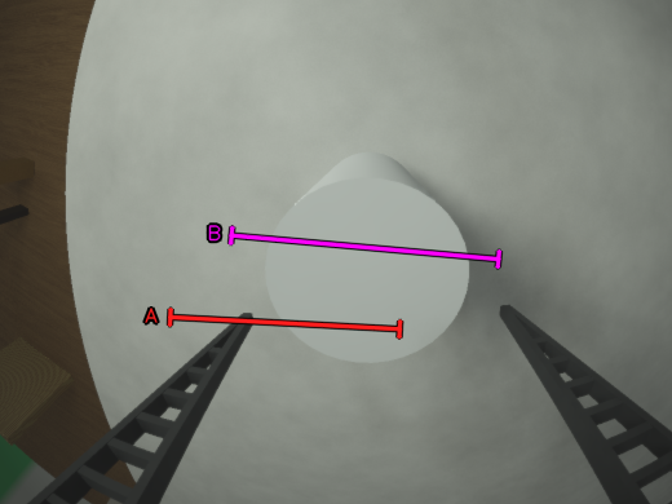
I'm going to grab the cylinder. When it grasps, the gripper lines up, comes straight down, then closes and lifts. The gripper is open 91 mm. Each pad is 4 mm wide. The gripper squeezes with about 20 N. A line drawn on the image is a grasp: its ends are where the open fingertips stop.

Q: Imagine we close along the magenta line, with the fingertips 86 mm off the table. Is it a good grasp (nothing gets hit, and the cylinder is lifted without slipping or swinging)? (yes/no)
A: yes
